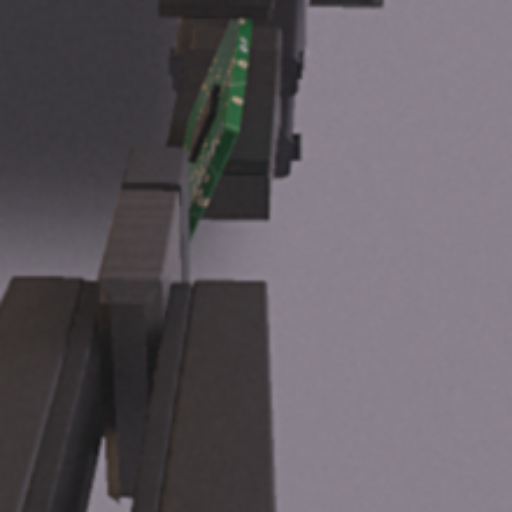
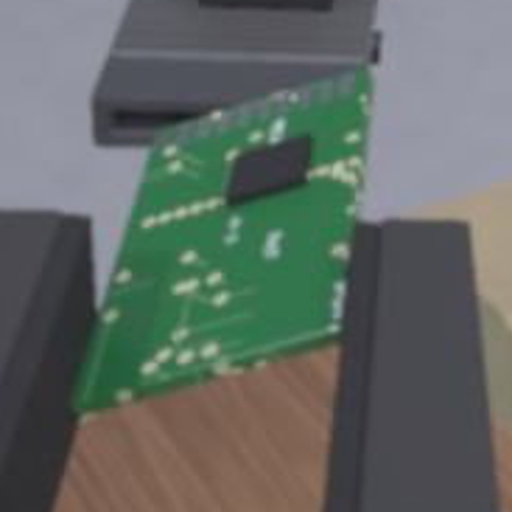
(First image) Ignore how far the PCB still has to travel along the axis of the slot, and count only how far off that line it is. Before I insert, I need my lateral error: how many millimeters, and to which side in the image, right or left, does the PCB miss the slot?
3 mm, right

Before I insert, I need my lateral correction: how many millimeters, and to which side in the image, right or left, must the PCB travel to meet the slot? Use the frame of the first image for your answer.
3 mm, left

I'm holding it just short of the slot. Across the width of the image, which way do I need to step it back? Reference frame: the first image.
To the left.

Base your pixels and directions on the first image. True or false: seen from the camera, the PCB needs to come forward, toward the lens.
False

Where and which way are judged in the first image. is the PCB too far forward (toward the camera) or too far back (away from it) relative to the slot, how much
too far forward, 4 mm
